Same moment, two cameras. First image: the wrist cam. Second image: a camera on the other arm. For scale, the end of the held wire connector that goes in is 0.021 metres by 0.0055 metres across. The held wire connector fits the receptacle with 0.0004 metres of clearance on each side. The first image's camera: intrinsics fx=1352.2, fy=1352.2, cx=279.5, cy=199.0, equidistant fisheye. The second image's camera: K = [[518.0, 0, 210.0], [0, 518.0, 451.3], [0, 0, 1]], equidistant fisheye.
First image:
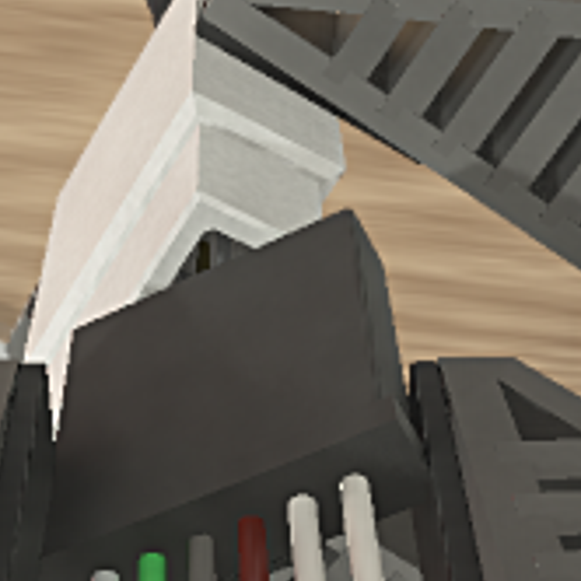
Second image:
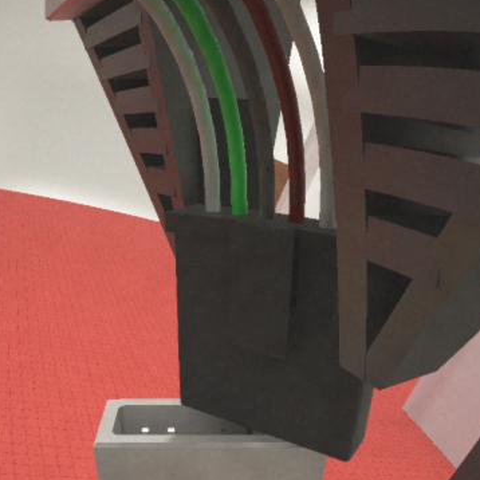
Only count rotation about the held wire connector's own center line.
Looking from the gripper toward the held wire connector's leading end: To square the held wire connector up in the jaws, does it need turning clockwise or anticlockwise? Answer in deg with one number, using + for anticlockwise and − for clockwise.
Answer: -28

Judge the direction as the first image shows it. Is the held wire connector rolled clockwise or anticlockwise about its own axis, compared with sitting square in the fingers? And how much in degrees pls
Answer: anticlockwise, 28°

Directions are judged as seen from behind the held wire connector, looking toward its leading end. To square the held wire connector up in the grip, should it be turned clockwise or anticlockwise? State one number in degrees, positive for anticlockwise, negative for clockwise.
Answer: -28
